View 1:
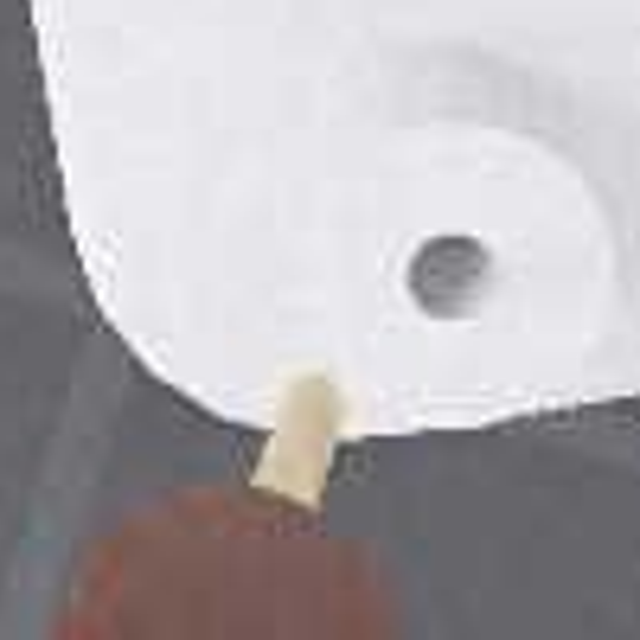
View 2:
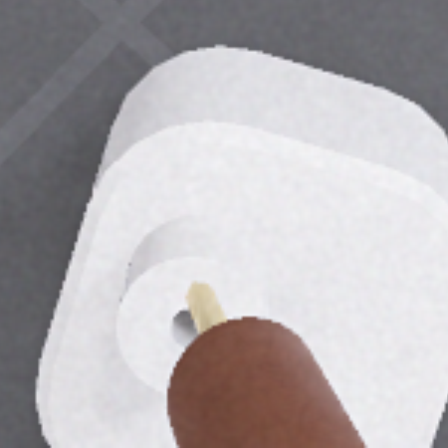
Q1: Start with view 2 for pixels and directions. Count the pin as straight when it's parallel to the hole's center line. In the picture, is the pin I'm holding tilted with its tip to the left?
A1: Yes
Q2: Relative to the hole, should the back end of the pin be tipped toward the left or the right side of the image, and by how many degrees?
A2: Toward the left side, 11 degrees
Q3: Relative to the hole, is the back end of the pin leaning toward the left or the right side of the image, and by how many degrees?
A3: Toward the right side, 11 degrees
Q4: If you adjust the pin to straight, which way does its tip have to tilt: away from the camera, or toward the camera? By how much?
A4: Toward the camera, 10 degrees
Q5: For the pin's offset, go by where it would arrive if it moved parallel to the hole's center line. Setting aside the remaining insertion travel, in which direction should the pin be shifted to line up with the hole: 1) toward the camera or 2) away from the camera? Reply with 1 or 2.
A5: 2
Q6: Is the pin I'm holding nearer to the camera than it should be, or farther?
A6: It's nearer than it should be.
